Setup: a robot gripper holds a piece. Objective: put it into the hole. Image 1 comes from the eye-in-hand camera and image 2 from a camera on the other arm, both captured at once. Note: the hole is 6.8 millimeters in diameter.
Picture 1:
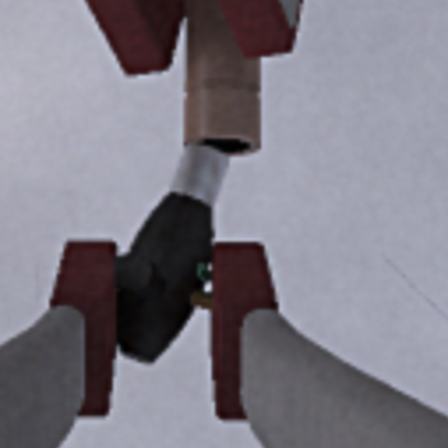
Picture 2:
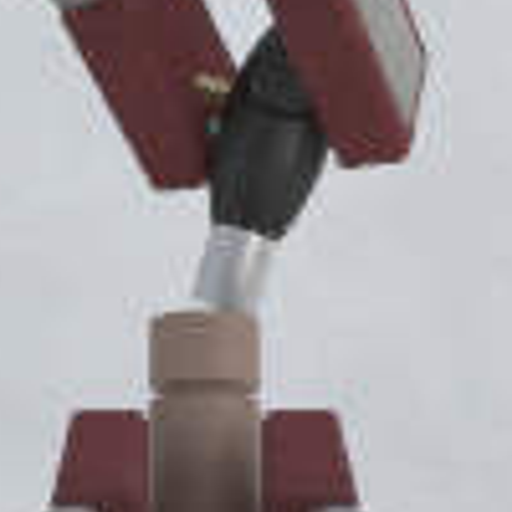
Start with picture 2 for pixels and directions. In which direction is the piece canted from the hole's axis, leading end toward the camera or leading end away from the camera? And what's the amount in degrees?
9° away
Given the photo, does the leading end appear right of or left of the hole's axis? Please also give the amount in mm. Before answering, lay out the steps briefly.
Leading end at (223, 307), hole at (204, 321)
Gap along the axis ≈ 1.1 mm
Pushed straight in, it lands at (223, 319)
Its miss has a component of 18.8 px right
Scale that way ≈ 11.45 px/mm
Offset = 18.8 / 11.45 = 1.6 mm
=> 1.6 mm right
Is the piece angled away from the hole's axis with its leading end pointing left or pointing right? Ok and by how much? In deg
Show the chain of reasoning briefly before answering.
Leading end at (223, 307)
20 mm back along its center line: (286, 89)
If it were straight, that would be at (222, 90)
The difference has a component of 62.7 px right
At about 11.25 px/mm, that's 62.7 / 11.25 = 5.6 mm
Its tail end leans asin(5.6 / 20) = 16° that way, so its leading end points left
=> 16° left
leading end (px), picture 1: (207, 153)
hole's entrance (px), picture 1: (222, 146)
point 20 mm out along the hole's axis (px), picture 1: (222, 307)
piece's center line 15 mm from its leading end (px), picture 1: (167, 266)
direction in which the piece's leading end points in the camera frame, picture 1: [0.33, -0.89, 0.31]
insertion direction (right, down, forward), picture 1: [0.02, -0.95, 0.30]
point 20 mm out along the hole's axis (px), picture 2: (204, 105)
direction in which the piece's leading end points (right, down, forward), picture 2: [-0.28, 0.96, -0.08]
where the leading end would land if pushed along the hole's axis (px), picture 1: (207, 145)
